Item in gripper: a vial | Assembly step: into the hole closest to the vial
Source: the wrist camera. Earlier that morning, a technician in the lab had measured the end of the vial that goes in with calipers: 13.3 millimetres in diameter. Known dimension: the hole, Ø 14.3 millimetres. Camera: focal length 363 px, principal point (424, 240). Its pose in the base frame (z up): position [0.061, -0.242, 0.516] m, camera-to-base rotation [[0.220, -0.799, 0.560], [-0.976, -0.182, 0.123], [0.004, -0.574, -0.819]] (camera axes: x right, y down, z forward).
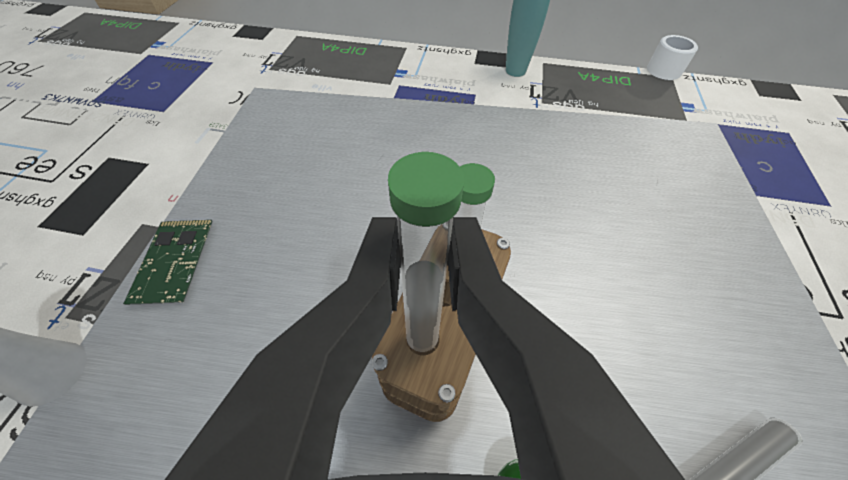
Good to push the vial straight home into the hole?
Yes. It's lined up and straight, so slide it straight in.
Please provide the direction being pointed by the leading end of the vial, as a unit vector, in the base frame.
[0.00, 0.01, -1.00]
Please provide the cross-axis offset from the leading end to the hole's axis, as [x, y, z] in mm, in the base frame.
[0.3, -0.2, 0.0]
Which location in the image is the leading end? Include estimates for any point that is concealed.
(422, 336)
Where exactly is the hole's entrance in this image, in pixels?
(422, 338)
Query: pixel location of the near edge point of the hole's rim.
(422, 355)
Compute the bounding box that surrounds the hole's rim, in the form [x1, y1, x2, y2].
[406, 322, 439, 355]
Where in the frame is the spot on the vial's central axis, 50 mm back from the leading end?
(423, 279)
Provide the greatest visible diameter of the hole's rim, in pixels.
33 px
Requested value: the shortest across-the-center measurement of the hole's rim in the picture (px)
32 px
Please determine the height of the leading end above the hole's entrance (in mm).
2.8 mm
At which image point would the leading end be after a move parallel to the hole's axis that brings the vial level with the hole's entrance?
(422, 339)
